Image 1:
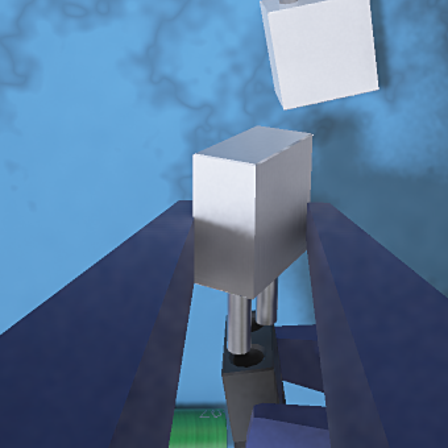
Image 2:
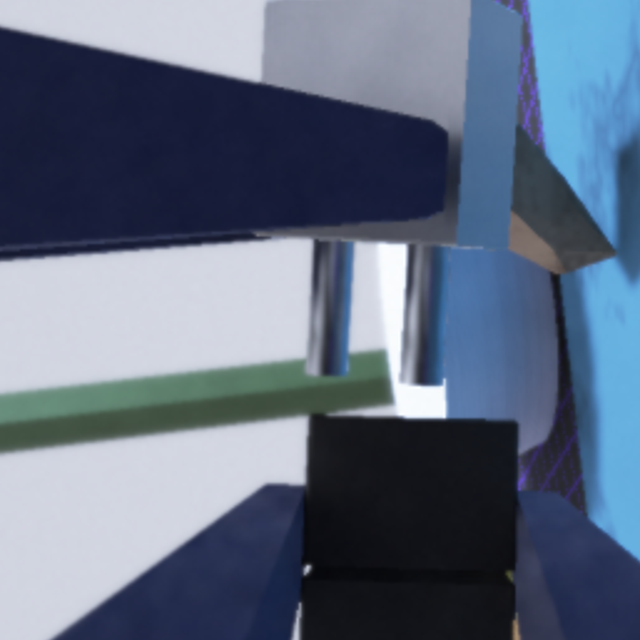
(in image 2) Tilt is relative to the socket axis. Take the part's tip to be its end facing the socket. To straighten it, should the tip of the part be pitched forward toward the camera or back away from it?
The tip should be pitched forward toward the camera.

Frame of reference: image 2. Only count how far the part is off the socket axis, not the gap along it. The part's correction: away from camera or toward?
Away from the camera.

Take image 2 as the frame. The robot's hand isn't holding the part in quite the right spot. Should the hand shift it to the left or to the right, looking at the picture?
It should shift it to the right.

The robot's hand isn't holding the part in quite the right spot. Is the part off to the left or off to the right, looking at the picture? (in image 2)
It's off to the left.

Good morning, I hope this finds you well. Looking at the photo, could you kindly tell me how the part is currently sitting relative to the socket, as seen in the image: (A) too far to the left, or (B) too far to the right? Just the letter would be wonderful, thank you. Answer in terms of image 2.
A
